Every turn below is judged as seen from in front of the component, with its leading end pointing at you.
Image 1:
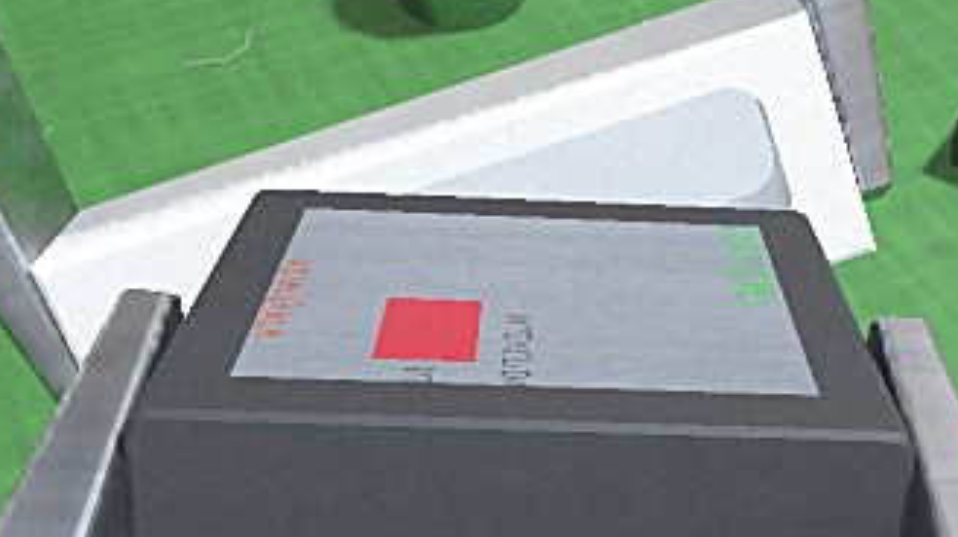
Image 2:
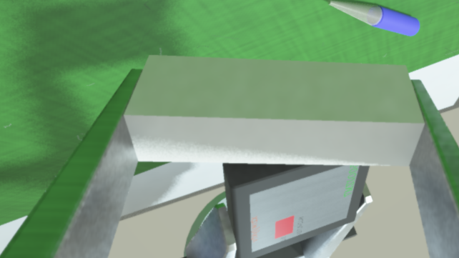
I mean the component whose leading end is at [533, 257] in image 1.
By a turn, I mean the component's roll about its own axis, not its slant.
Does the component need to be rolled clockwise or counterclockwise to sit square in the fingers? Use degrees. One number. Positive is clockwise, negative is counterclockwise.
0
